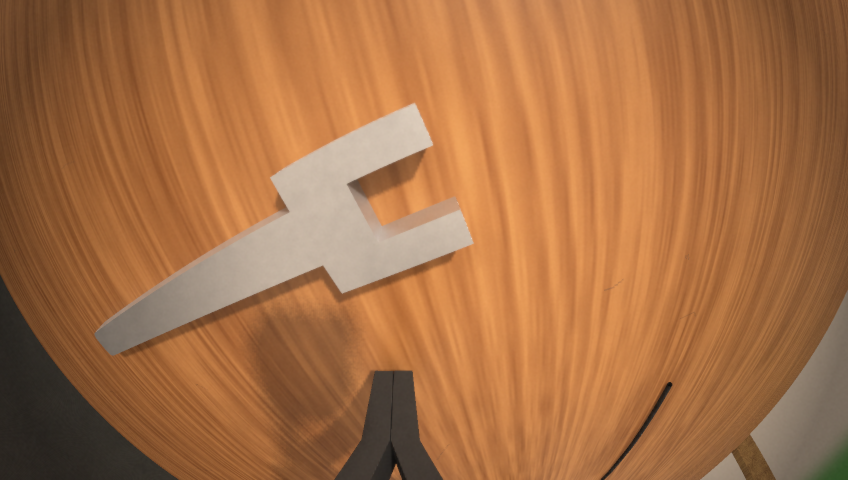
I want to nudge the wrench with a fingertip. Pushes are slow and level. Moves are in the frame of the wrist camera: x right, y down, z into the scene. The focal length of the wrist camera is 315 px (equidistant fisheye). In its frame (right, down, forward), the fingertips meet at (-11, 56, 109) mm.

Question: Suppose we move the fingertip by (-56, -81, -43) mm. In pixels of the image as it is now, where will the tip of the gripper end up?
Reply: (183, 147)

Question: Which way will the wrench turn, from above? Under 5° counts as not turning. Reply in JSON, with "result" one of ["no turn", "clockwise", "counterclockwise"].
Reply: {"result": "counterclockwise"}
